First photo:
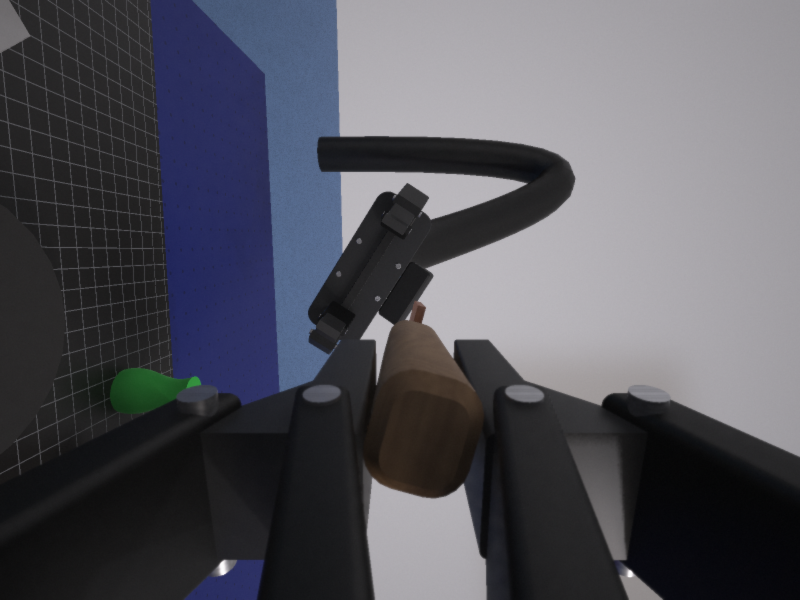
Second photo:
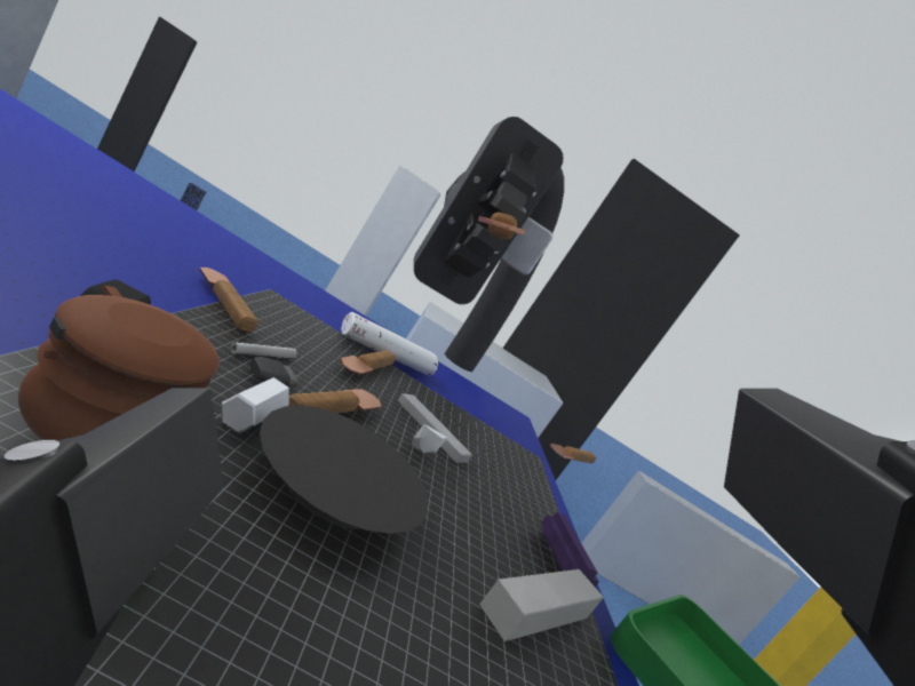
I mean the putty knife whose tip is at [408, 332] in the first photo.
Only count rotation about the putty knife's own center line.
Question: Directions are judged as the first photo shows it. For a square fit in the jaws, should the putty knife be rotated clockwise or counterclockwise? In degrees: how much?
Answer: 15 degrees counterclockwise
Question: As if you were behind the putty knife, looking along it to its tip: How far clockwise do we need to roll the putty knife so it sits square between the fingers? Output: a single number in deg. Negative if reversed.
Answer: -15
